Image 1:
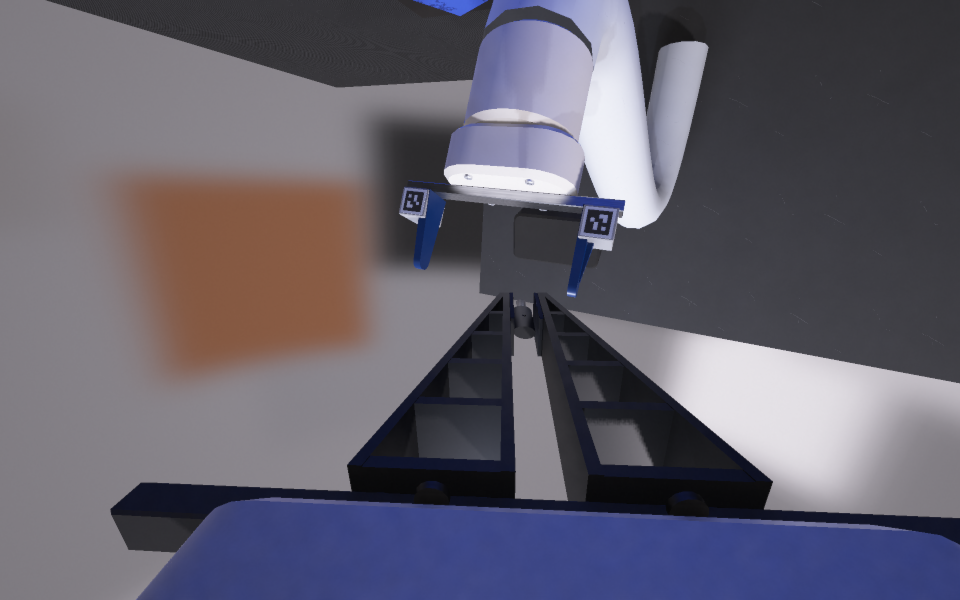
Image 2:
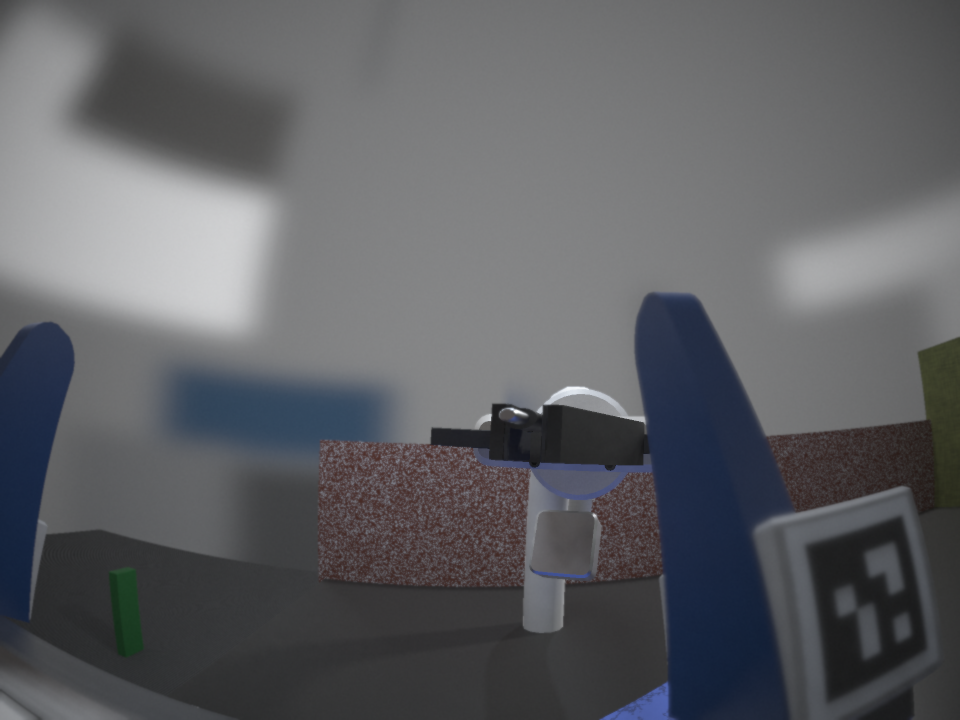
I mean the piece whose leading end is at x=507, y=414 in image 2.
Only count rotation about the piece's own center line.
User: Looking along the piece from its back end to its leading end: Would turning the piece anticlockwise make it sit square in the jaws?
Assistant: Yes
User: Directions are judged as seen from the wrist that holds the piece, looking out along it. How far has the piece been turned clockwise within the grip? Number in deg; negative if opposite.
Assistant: 6
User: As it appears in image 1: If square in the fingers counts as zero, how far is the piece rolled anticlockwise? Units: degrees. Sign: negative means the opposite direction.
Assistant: -6
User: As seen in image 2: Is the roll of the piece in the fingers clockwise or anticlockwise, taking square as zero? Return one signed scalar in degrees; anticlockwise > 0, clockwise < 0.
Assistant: 6
